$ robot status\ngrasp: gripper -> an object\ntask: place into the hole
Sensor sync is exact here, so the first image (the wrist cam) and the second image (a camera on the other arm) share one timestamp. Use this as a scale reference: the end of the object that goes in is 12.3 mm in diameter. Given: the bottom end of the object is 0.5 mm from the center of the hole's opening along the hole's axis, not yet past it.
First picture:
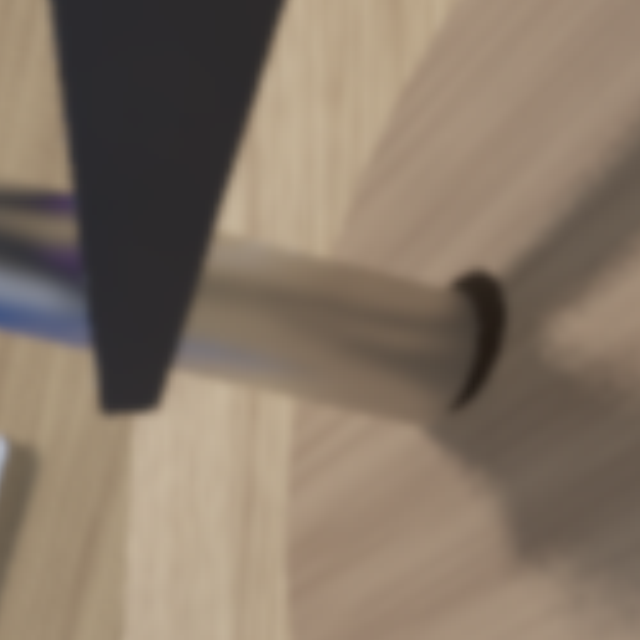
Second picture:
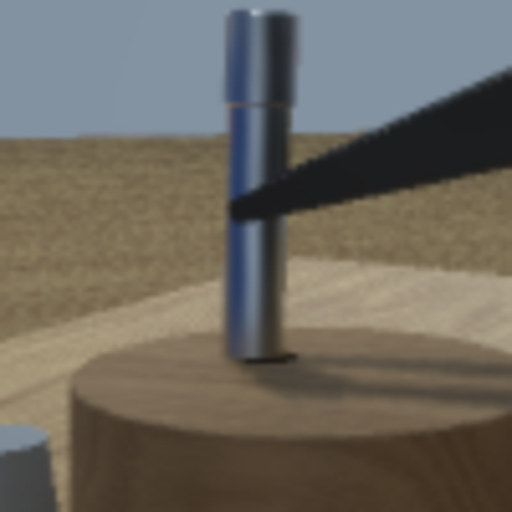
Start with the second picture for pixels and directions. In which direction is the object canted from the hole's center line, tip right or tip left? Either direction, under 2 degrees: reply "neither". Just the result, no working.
neither
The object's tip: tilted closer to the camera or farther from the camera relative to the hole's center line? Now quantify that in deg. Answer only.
4 degrees closer
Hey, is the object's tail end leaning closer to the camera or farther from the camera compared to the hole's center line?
farther
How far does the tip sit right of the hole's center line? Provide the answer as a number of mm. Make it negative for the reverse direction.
-2.9
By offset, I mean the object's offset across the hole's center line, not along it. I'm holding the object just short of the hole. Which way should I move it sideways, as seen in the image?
Right.
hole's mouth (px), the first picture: (460, 341)
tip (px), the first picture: (435, 359)
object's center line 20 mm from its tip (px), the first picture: (233, 310)
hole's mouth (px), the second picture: (267, 356)
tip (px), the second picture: (252, 353)
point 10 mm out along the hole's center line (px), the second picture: (268, 308)
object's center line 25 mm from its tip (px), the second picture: (256, 230)
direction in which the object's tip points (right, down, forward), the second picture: [-0.04, 1.00, 0.05]
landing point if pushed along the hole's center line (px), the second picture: (252, 356)
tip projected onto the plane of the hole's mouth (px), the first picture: (440, 360)
